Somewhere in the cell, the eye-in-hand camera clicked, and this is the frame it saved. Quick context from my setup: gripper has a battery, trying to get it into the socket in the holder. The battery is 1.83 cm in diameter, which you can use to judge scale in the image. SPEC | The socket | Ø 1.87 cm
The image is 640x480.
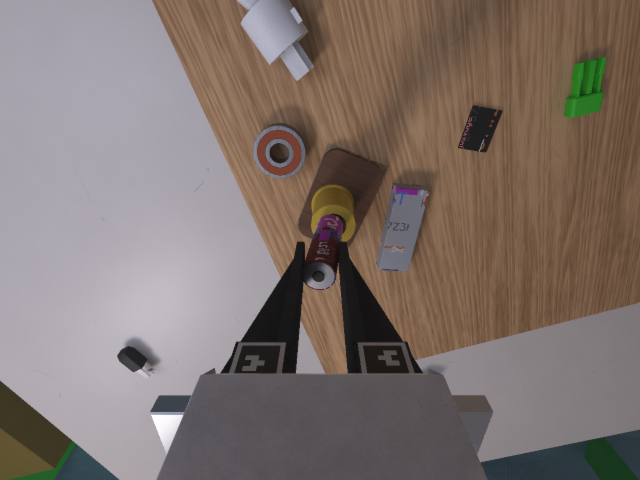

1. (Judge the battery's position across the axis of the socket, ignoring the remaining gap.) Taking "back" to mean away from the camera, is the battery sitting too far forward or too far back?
too far forward
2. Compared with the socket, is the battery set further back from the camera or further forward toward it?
Further forward
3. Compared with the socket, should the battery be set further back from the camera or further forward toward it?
Further back
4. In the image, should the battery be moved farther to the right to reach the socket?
Yes
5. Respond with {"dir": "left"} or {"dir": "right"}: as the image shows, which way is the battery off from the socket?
{"dir": "left"}
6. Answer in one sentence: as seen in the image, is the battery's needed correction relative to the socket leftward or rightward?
Its needed correction is rightward.
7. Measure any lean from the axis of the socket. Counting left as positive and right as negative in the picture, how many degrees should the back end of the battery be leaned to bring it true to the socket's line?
-5.3°
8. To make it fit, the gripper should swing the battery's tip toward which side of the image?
Left
